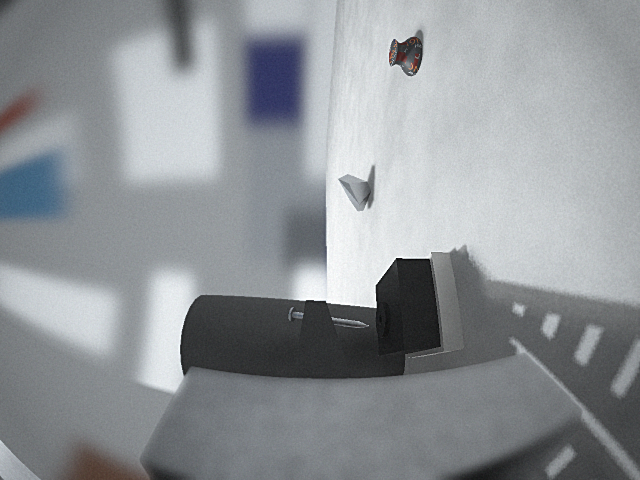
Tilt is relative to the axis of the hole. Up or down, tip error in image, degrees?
Down 7.9°

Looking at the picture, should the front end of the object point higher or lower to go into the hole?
higher

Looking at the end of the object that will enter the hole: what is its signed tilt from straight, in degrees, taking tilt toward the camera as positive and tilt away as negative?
20.3°

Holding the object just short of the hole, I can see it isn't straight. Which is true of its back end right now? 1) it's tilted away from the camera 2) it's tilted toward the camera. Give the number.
1

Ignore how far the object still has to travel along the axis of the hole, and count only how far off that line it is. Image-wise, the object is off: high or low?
Low

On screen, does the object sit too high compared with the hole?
No

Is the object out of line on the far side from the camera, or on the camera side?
On the camera side, 4 mm.

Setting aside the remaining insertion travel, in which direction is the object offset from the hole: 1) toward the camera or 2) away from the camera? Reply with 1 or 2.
1

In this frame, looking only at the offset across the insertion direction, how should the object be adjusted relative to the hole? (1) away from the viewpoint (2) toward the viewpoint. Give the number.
1
